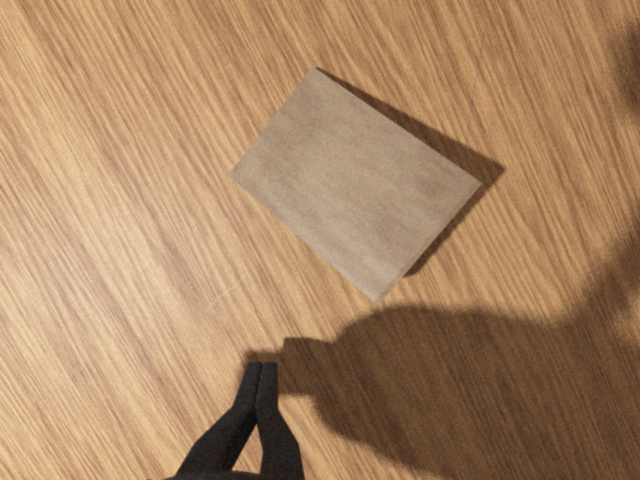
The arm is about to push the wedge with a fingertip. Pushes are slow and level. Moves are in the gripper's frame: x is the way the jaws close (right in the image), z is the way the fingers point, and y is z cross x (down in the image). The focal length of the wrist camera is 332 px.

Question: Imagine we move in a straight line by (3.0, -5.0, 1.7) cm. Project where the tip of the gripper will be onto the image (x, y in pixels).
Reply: (340, 238)

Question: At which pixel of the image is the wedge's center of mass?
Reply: (361, 196)

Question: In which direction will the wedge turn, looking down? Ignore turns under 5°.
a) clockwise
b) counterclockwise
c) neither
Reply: c

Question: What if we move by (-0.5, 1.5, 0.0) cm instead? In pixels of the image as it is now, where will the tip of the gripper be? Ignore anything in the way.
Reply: (253, 400)

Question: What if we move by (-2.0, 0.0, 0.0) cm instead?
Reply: (211, 373)
